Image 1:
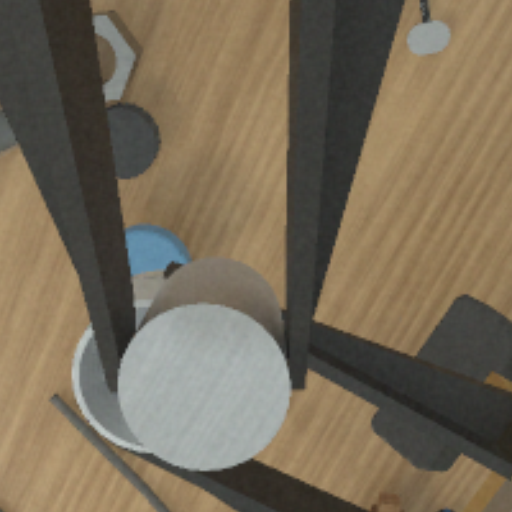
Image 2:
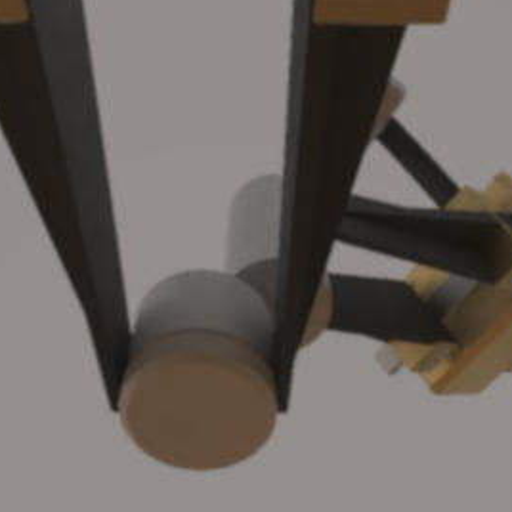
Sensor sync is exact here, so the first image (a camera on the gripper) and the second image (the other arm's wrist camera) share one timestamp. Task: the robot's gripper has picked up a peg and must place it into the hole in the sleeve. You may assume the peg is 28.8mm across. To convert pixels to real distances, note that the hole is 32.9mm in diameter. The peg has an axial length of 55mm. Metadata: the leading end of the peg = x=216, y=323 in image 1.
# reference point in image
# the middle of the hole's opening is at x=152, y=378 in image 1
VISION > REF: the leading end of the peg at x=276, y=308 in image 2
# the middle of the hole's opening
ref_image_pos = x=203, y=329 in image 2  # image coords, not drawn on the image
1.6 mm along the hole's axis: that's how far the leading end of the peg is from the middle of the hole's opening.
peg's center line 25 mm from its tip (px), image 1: x=211, y=348
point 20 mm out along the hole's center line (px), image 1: x=144, y=407
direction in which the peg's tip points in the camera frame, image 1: [0.00, -0.31, 0.95]
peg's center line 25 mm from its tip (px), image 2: x=275, y=263
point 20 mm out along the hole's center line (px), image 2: x=206, y=289
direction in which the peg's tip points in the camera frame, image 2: [-0.03, 0.64, -0.77]
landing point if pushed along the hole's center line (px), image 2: x=276, y=312
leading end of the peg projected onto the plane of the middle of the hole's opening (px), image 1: x=216, y=321
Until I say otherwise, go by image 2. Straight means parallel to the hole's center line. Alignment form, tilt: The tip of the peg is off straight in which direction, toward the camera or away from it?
The tip is off straight by 2° toward the camera.
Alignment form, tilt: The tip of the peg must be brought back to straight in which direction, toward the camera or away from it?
The tip must be brought back 2° away from the camera.
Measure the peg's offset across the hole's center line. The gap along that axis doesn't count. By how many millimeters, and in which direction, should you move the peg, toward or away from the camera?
5.5 mm away from the camera
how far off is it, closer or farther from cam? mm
closer, 5.5 mm
